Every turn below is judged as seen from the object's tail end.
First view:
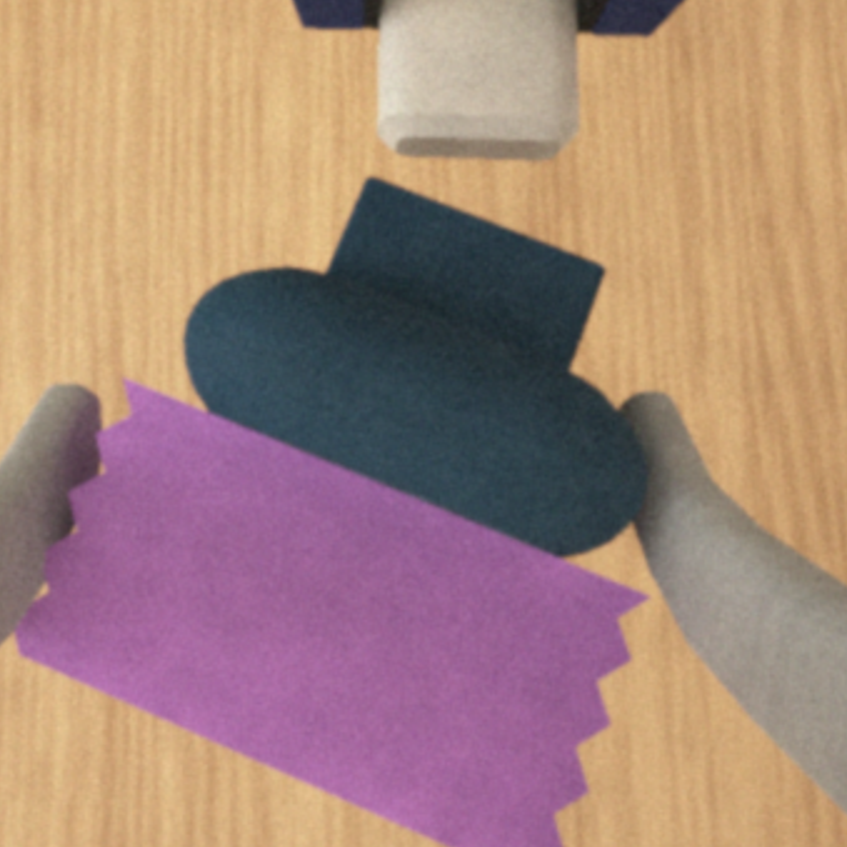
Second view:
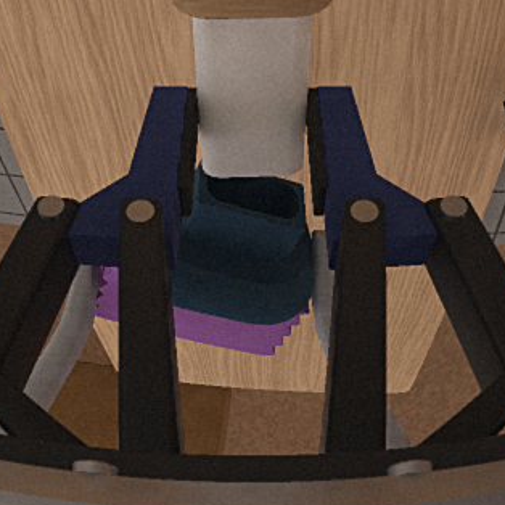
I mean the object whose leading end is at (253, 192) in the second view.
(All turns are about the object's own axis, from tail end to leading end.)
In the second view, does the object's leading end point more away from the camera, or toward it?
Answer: toward
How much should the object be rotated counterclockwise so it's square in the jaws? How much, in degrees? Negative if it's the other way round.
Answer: 0
